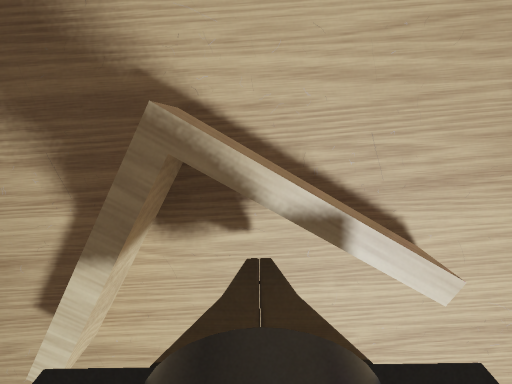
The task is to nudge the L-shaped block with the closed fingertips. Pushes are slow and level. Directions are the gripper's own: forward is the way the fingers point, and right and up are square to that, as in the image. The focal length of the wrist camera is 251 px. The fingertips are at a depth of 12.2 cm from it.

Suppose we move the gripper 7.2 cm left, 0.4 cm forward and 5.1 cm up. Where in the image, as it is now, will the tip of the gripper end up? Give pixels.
(90, 160)

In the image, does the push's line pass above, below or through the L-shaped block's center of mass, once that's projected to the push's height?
Through it

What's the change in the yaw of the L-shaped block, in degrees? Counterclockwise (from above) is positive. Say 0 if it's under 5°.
0
